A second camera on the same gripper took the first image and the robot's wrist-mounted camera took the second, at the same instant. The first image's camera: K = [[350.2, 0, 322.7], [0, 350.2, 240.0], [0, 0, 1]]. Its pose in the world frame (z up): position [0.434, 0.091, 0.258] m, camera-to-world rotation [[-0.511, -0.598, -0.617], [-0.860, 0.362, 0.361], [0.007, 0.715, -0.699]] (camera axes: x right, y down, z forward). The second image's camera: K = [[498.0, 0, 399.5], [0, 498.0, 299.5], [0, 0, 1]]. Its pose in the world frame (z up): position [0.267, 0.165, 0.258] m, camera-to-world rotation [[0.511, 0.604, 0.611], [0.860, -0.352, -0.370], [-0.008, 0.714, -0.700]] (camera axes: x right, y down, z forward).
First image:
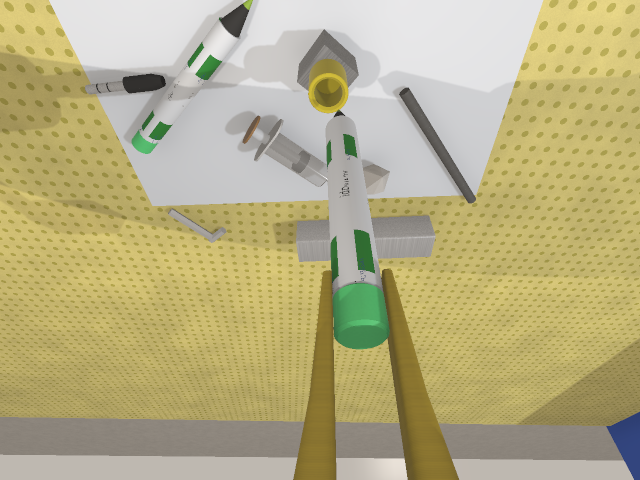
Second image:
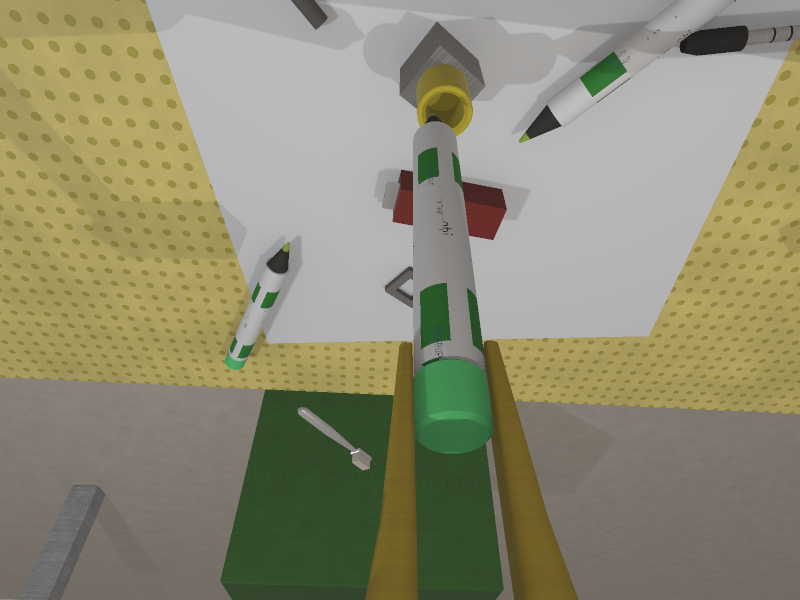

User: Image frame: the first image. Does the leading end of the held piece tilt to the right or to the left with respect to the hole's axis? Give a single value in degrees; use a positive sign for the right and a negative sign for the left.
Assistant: -0.5

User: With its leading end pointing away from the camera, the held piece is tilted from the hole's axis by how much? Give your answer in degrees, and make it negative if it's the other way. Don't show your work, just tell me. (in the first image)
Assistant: -0.1

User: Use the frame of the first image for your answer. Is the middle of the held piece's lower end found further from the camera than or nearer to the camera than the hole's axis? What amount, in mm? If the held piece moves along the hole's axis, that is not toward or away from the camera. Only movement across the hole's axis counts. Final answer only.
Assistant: further, 5 mm

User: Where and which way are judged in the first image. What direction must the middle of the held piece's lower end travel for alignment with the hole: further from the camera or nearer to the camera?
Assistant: nearer

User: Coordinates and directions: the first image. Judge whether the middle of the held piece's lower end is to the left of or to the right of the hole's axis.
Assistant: right

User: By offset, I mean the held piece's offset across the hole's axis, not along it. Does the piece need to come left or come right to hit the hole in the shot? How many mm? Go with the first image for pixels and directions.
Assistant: Left, 5 mm
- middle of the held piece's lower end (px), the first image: [338, 110]
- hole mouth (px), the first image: [328, 94]
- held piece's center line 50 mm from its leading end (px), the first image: [343, 159]
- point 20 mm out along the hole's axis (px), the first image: [329, 109]
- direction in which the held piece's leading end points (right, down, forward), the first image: [-0.02, -0.72, 0.70]
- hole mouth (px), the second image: [445, 113]
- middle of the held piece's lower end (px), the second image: [432, 114]
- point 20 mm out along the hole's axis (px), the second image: [447, 136]
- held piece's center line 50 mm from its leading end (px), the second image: [437, 183]
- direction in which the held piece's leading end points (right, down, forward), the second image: [0.02, -0.71, 0.70]
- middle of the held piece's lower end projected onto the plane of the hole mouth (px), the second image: [431, 102]
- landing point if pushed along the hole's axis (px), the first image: [338, 102]

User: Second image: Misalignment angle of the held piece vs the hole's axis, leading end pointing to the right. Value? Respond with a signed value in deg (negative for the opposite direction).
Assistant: 0.5

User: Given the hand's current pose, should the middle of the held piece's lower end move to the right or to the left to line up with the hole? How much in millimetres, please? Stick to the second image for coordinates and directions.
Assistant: right, 5 mm

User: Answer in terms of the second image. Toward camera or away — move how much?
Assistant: 6 mm away from the camera.

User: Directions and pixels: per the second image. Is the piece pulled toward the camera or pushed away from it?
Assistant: pulled
